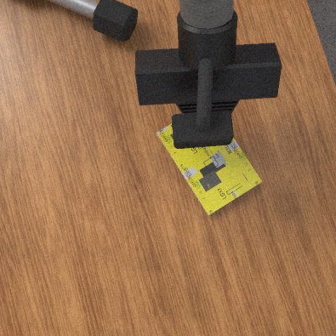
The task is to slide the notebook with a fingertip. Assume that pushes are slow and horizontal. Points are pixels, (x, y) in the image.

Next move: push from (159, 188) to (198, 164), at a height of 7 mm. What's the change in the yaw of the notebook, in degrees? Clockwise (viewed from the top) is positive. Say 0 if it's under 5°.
0
